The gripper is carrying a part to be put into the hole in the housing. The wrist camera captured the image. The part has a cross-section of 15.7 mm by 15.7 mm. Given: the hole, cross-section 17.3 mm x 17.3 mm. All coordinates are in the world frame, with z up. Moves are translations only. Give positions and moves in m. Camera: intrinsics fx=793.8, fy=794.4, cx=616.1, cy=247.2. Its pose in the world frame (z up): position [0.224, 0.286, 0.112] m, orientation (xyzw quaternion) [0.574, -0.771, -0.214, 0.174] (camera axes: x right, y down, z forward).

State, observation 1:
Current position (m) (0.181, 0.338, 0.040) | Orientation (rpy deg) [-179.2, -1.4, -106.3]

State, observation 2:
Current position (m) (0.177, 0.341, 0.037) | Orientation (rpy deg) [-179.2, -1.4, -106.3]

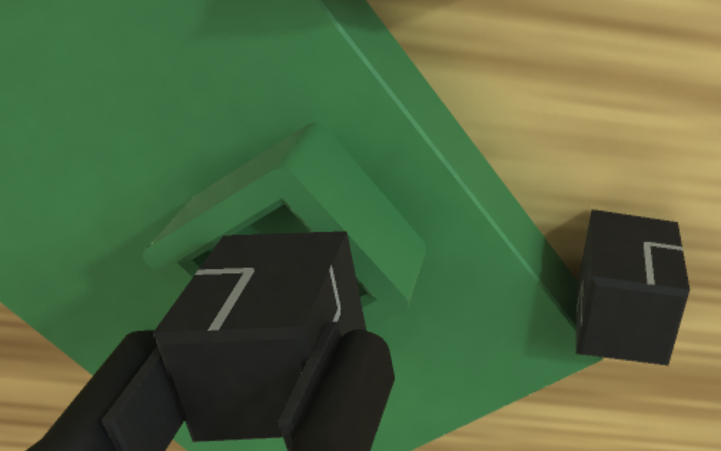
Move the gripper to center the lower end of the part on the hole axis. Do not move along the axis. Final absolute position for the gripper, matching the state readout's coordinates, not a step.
(0.176, 0.346, 0.037)

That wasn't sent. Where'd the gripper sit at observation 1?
(0.181, 0.338, 0.040)

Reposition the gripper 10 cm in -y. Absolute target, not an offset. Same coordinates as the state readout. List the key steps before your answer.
Now at (0.177, 0.341, 0.037)
Move by (0.000, -0.100, 0.000)
x: 0.177 + 0.000 = 0.177
y: 0.341 - 0.100 = 0.241
z: 0.037 + 0.000 = 0.037
Answer: (0.177, 0.241, 0.037)
